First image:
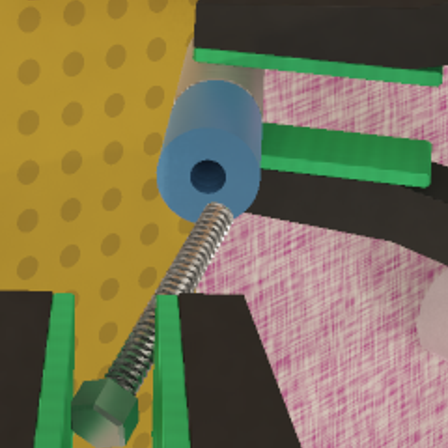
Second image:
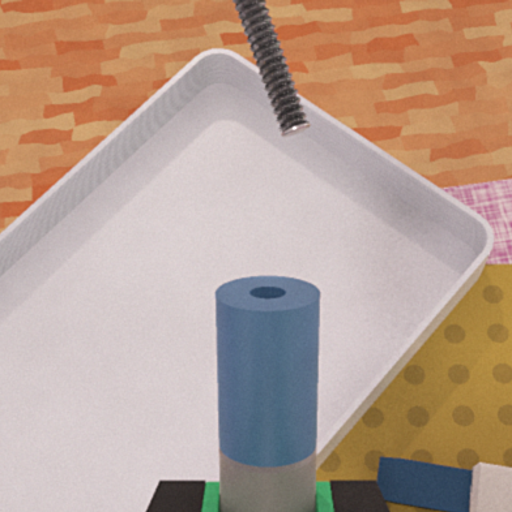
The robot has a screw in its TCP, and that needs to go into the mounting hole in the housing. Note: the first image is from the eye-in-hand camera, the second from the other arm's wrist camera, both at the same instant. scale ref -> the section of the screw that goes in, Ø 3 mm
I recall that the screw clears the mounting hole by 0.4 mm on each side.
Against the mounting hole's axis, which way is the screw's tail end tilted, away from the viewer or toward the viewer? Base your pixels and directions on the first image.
away
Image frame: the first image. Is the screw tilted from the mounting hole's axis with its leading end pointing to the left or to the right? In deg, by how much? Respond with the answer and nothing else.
right, 16°
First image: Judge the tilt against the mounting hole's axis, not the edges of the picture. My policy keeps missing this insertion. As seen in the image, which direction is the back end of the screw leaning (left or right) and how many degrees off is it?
Left, 16 degrees
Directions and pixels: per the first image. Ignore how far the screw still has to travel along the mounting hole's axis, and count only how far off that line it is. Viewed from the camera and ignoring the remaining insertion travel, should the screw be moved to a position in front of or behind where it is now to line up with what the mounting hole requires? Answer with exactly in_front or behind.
behind
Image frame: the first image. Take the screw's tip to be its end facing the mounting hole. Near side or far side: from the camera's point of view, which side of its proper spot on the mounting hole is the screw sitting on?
Near side
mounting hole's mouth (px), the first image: (208, 176)
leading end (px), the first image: (219, 214)
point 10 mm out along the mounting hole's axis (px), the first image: (202, 213)
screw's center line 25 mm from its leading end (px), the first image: (102, 415)
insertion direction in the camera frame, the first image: [0.08, -0.30, 0.95]
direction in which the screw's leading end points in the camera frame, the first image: [0.39, -0.57, 0.72]
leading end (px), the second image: (296, 131)
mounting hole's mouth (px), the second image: (267, 292)
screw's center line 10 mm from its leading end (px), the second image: (259, 29)
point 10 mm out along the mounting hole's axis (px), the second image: (267, 196)
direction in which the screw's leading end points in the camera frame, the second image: [0.34, 0.94, 0.07]
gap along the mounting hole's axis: 16.5 mm
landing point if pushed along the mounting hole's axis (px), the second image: (294, 298)
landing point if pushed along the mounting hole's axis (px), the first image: (226, 153)
